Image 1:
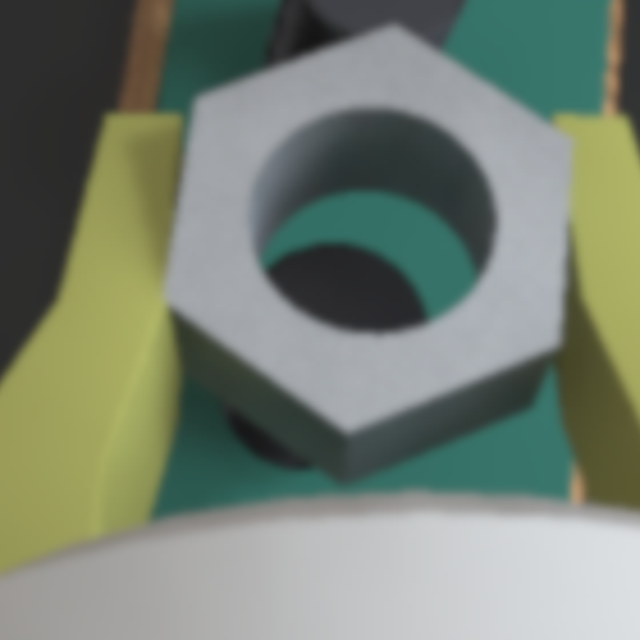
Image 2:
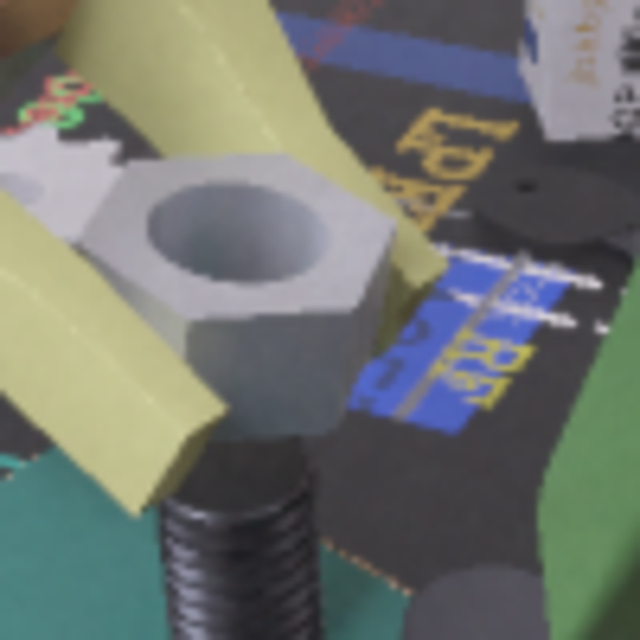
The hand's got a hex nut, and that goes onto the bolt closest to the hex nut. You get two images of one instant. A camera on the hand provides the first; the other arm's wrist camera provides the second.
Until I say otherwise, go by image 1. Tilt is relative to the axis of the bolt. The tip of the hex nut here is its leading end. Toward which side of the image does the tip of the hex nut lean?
Right
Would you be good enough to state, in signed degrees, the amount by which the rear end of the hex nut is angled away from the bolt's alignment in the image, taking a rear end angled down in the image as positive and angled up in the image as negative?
-7.2°
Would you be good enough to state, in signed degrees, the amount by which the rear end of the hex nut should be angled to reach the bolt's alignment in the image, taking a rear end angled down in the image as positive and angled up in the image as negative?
+7.2°
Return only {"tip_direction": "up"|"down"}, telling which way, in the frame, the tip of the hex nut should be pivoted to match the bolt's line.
{"tip_direction": "up"}
